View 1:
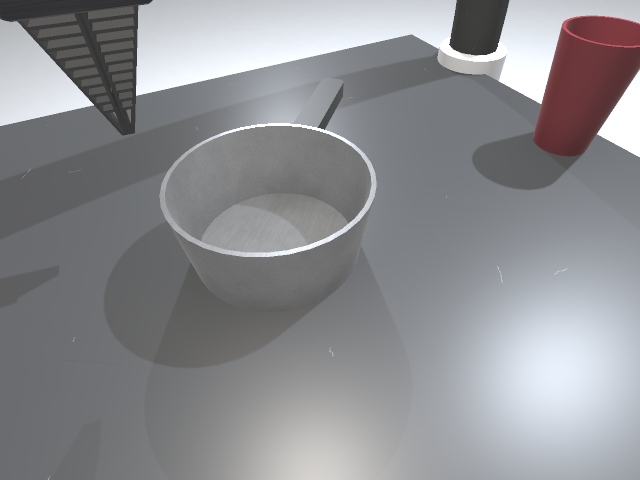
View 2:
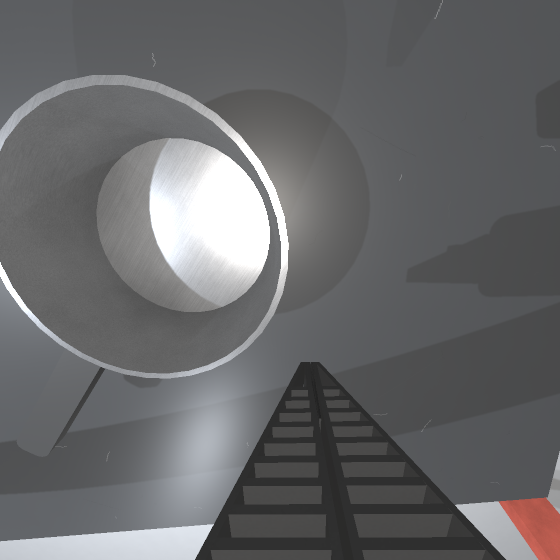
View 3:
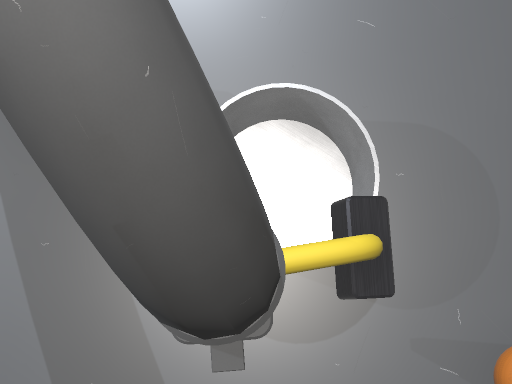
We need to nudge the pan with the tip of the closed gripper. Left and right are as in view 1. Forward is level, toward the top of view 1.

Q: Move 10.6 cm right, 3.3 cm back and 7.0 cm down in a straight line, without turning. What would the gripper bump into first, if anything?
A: Nothing
